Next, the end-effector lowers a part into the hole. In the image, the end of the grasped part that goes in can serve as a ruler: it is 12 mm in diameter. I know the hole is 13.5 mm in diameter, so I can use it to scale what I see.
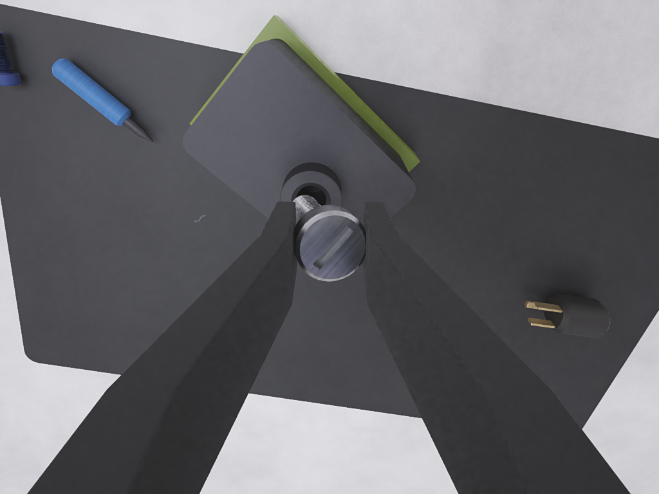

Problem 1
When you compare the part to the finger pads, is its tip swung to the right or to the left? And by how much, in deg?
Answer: Left, 13.1°
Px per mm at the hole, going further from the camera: 2.1
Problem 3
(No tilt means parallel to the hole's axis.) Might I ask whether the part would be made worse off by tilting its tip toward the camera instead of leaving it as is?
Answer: No
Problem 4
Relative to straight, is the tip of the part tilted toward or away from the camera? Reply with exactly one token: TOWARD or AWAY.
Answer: AWAY
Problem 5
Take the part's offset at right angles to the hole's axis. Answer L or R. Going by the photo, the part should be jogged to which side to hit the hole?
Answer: R
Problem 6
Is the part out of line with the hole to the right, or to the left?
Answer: left
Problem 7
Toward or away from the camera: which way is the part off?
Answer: Toward the camera
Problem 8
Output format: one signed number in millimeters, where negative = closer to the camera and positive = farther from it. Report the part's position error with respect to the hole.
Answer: -1.8
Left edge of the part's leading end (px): x=290, y=207
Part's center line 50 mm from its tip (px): x=332, y=246
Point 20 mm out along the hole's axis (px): x=309, y=219
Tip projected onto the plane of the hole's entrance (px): x=305, y=197
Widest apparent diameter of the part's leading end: 28 px
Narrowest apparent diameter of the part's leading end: 27 px
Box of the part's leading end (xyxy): [290, 194, 317, 222]
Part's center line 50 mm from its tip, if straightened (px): x=295, y=269
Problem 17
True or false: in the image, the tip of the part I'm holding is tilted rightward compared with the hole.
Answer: False
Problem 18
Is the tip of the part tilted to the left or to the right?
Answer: The tip is tilted to the left.
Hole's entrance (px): x=311, y=201
